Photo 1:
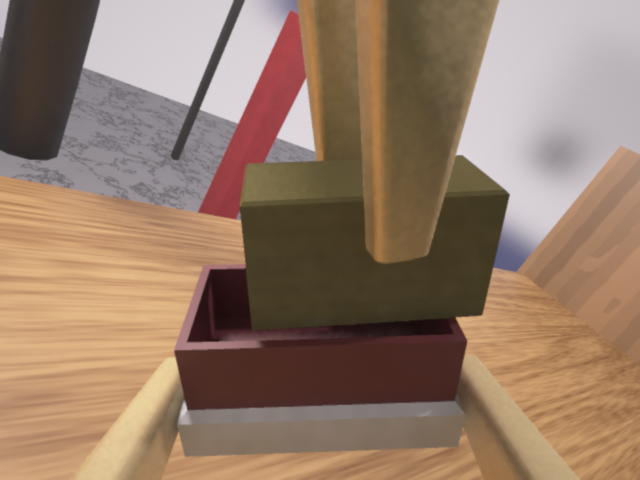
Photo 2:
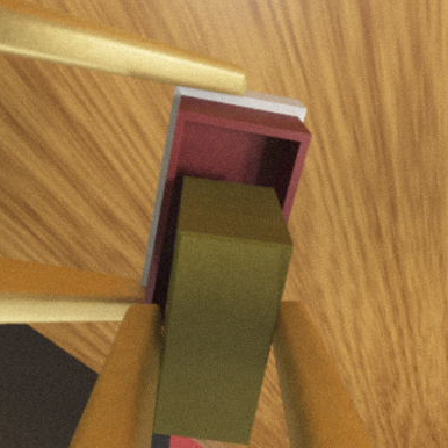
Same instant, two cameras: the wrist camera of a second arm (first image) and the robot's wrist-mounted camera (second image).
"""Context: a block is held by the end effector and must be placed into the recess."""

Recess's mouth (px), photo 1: [318, 298]
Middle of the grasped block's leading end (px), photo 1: [359, 294]
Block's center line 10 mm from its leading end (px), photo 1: [362, 244]
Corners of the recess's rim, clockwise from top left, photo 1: [209, 269], [420, 263], [454, 334], [186, 342]
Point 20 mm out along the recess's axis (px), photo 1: [317, 189]
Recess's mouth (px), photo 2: [219, 235]
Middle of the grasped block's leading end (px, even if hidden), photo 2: [213, 270]
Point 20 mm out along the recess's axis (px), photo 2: [223, 299]
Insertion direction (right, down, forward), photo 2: [0.03, -0.33, 0.94]
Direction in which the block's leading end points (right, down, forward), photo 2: [0.03, -0.33, 0.94]
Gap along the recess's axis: 0.1 mm
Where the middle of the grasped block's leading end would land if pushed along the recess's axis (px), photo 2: [213, 269]
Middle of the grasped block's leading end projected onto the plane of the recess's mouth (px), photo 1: [359, 295]

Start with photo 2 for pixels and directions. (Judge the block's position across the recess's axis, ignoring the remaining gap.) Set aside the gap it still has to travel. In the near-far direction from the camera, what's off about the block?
It's too far from the camera.

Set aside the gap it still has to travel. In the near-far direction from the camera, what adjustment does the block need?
Move it nearer the camera.

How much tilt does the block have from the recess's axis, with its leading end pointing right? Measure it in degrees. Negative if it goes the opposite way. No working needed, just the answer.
0.0

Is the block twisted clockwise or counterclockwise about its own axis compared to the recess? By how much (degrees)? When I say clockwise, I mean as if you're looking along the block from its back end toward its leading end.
3.0 deg counterclockwise

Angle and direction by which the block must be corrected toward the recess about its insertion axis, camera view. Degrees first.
3.0° clockwise

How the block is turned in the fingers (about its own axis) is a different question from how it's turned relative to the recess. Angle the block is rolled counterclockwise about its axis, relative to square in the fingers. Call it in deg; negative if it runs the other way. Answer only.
-10.2

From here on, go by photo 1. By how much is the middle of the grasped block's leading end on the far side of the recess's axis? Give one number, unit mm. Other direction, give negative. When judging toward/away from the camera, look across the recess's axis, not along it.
1.1

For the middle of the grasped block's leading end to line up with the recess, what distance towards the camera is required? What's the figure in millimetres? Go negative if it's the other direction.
1.1
